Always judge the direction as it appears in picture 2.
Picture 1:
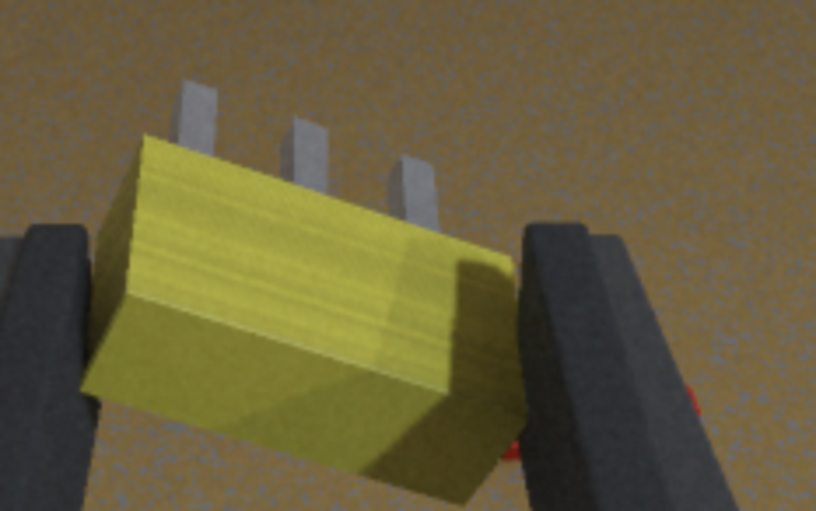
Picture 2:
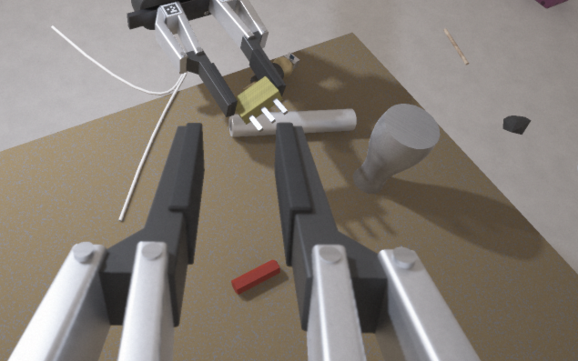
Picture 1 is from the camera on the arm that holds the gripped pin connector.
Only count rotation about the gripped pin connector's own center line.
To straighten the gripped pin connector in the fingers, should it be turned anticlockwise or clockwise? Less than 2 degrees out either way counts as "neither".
clockwise

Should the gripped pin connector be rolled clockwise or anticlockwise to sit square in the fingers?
clockwise
